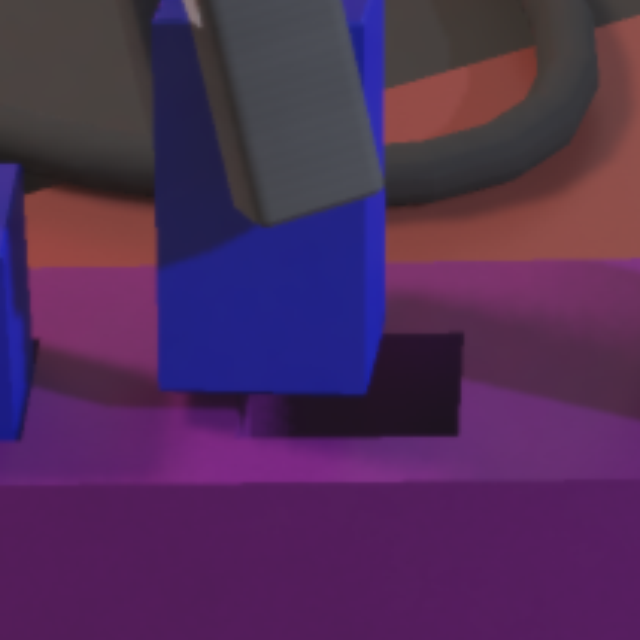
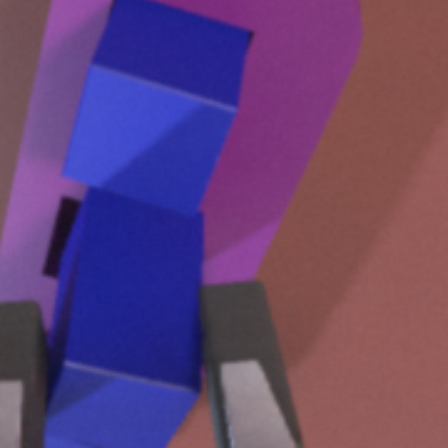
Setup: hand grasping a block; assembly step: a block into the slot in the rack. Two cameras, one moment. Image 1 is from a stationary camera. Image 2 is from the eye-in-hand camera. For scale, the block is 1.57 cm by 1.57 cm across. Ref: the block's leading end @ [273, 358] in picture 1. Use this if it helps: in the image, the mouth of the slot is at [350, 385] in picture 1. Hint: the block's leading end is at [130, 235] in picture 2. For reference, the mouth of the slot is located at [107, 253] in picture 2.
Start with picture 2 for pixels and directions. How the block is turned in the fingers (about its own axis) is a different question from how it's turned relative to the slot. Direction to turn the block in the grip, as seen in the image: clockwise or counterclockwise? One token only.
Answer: counterclockwise

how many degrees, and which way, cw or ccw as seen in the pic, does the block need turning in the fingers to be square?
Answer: 21.0° ccw

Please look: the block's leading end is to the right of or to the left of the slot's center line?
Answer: right

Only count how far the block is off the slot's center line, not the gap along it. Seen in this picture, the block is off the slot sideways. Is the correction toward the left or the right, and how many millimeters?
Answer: Toward the left, 2.4 mm

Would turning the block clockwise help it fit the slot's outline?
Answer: No.

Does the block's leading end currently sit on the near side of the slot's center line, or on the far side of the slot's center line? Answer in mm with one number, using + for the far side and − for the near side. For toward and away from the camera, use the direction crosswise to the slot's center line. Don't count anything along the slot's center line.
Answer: -5.9

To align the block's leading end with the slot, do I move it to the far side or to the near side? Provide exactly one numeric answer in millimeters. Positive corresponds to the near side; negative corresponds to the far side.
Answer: -5.9
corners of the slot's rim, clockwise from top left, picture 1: [246, 335], [463, 332], [458, 436], [234, 439]
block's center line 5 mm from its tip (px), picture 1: [272, 297]
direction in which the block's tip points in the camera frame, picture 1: [0.05, 0.91, 0.42]
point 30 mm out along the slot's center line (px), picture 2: [57, 423]
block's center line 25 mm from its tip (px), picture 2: [117, 385]
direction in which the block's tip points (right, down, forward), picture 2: [0.05, -0.62, 0.78]
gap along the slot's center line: 1.2 mm
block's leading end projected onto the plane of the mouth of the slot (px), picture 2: [131, 229]
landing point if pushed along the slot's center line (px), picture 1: [273, 372]

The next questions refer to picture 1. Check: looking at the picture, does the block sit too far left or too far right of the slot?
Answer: Too far left

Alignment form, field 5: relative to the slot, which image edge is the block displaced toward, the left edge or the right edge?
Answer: Left edge
